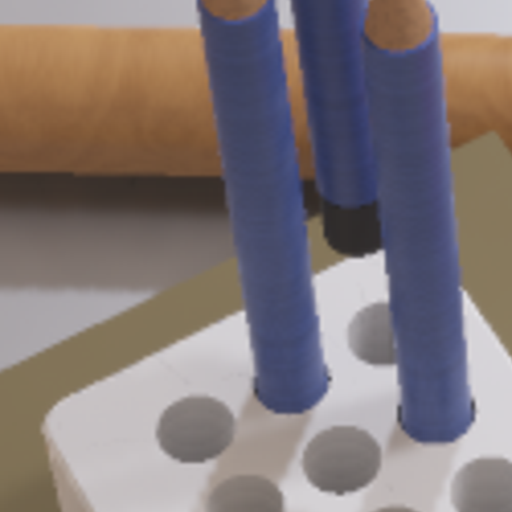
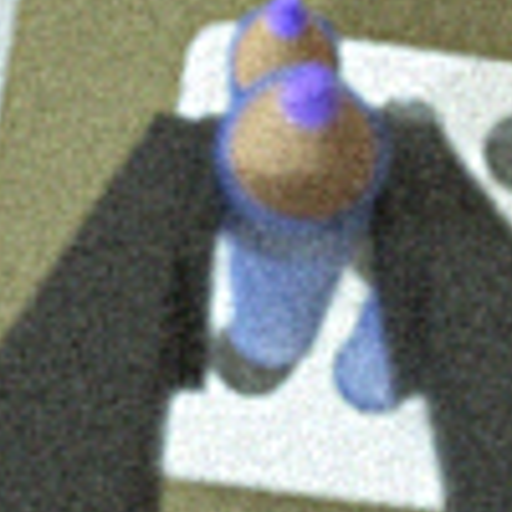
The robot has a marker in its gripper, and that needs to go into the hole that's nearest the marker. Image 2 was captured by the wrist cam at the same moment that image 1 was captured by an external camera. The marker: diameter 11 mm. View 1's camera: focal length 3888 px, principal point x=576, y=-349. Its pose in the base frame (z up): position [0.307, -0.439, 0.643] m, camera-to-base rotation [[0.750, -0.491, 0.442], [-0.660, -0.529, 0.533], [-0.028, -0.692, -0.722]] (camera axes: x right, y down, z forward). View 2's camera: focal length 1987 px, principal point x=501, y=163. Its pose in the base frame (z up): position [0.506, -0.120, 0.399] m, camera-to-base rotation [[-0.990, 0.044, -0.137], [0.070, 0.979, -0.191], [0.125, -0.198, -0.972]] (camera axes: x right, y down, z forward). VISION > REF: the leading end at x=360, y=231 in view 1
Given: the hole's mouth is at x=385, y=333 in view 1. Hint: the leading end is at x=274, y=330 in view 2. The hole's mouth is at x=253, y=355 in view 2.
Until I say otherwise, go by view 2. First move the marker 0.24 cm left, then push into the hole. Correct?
Yes. It's already straight, so go ahead.
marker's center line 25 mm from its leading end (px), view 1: x=346, y=131
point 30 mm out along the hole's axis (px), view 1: x=372, y=222
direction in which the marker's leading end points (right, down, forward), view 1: [0.04, 0.70, 0.71]
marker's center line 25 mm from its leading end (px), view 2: x=278, y=307
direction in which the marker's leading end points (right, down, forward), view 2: [-0.13, 0.18, 0.97]
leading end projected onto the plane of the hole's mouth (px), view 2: x=271, y=355
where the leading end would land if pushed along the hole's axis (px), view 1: x=372, y=341
